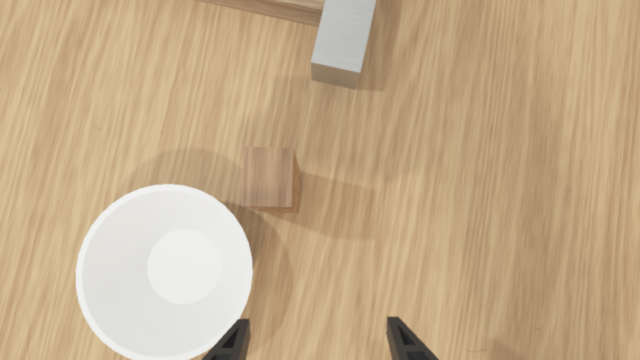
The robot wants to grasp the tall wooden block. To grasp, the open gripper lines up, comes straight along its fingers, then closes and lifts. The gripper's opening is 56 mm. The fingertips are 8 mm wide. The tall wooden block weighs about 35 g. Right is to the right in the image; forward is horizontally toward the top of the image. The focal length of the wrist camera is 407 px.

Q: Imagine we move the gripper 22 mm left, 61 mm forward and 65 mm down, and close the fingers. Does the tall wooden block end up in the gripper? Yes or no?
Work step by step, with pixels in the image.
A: Open fingertips: [232, 191] and [328, 190]
Their height above the table: 40 mm
Way in: clear.
The fingers overlap it by 36 mm from their tips.
Width at the pads: 24 mm
Once gripped, the pads press on it head-on.
Weight: about 35 g
Center of mass: [275, 185]
The pads can hold that.
Answer: Yes

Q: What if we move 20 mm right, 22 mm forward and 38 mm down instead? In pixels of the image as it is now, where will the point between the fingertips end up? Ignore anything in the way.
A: [358, 264]

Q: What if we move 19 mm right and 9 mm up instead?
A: [366, 331]
